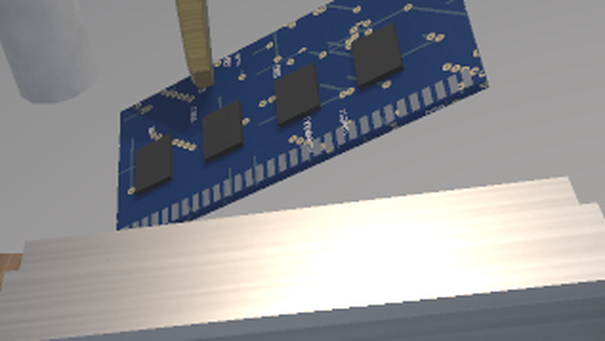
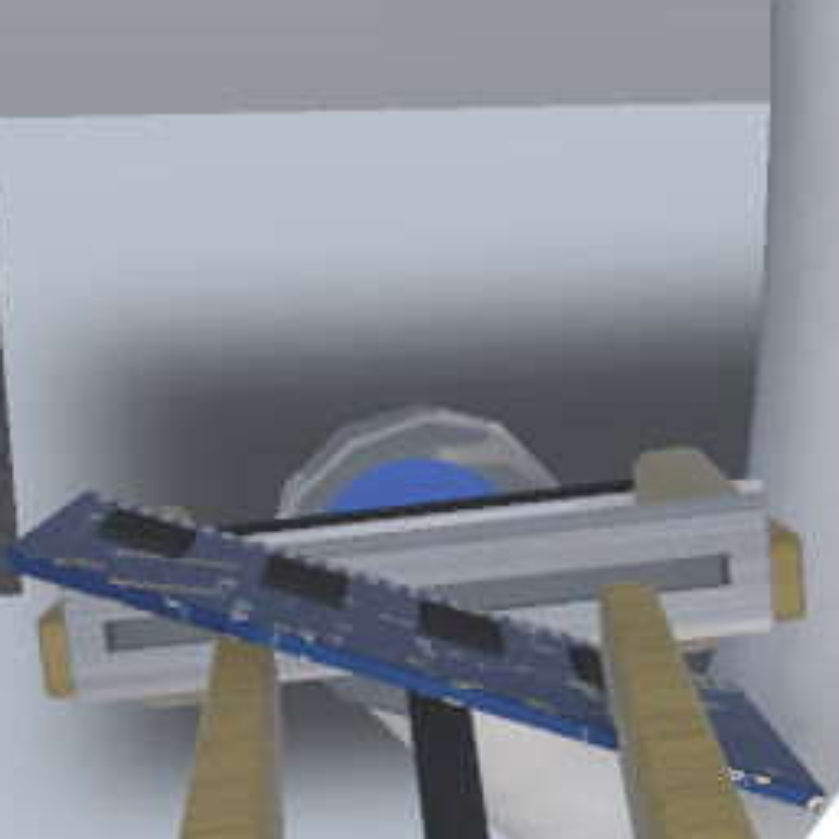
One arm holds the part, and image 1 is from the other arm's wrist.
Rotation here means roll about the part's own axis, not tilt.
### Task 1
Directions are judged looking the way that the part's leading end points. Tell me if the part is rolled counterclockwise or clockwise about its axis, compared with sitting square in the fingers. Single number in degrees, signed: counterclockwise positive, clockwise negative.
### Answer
-23
